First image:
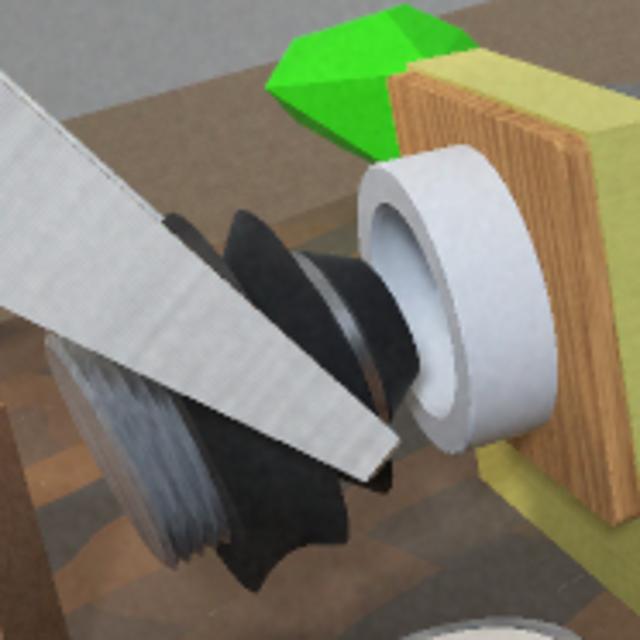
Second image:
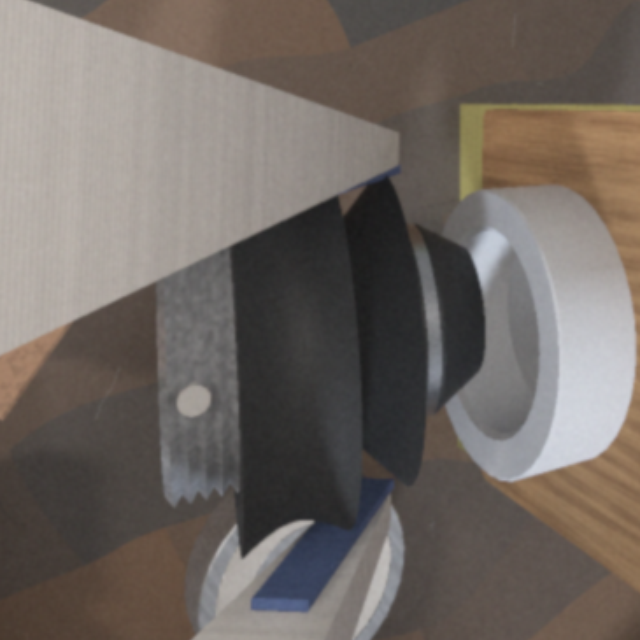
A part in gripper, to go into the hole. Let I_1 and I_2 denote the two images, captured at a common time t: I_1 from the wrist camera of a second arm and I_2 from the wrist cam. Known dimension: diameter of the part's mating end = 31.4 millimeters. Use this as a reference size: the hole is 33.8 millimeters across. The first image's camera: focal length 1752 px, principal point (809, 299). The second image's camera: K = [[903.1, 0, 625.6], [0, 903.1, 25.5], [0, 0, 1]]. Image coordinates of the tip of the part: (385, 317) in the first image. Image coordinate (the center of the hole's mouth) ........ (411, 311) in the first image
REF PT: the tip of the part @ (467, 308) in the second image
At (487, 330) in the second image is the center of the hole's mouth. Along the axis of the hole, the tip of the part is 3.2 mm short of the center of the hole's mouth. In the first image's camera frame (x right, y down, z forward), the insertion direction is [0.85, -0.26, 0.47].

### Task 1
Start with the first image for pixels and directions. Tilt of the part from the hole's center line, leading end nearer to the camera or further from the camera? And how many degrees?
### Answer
0 deg
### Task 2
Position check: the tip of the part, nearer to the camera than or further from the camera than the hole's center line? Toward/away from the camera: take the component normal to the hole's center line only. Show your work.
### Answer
The first image: leading end at (385, 317), hole at (411, 311)
The second image: leading end at (467, 308), hole at (487, 330)
Let g be the gap along the axis, d the offset away from the first image's camera, and s the offset downward in the first image
s ≈ -0.1 mm
In the first image it looks 4.2 mm out along the axis: 0.96 g + 0.27 d = 4.2
In the second image it looks -4.1 mm across the axis (down is positive): -1.0 d + 0.05 s = -4.1
Solving: g = 3.2 mm, d = 4.1 mm
=> Further
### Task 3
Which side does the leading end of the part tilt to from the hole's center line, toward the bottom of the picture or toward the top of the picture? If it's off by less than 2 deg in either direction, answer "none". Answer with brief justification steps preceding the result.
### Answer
Leading end at (385, 317)
30 mm back along its center line: (212, 403)
If it were straight, that would be at (198, 368)
The difference has a component of 36.8 px toward the bottom of the picture
At about 6.51 px/mm, that's 36.8 / 6.51 = 5.7 mm
Its tail end leans asin(5.7 / 30) = 11° that way, so its leading end points toward the top of the picture
=> Up
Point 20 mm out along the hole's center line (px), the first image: (288, 345)
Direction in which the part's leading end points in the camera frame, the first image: [0.78, -0.43, 0.45]
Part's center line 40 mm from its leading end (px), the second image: (214, 353)
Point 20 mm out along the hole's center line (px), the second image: (375, 349)
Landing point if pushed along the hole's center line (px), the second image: (484, 306)
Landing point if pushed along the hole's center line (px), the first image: (404, 312)
